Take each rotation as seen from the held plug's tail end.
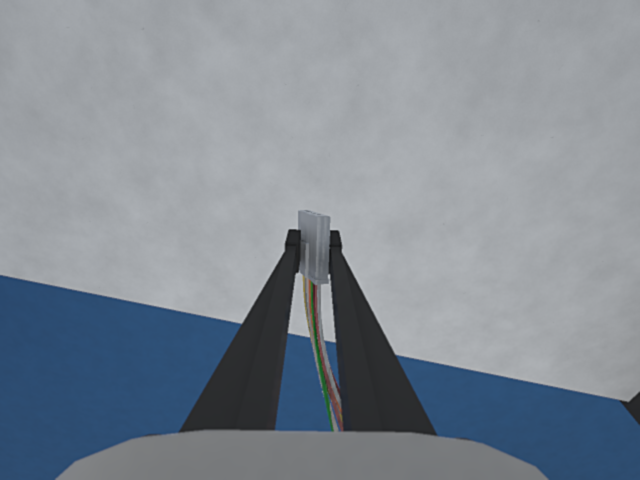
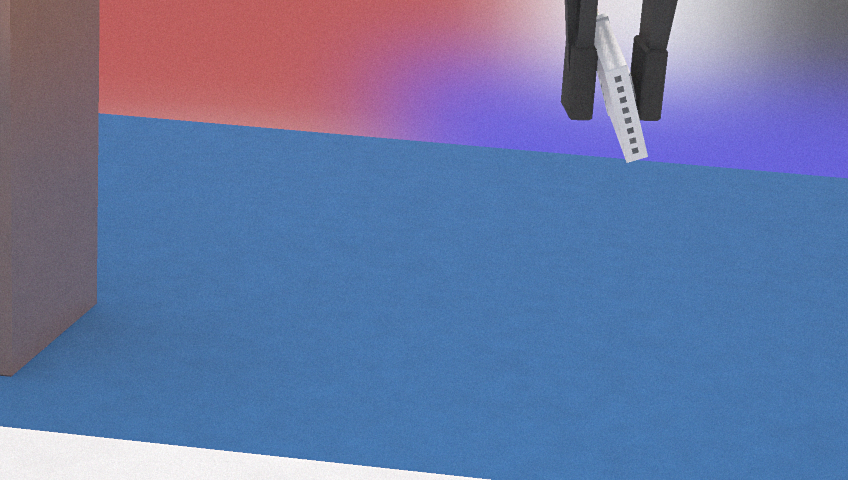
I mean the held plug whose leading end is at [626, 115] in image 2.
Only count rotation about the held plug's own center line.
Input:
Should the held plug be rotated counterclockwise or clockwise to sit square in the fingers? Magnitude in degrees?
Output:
counterclockwise, 19°
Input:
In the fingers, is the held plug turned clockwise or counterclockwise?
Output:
clockwise
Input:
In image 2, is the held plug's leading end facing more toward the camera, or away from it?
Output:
toward
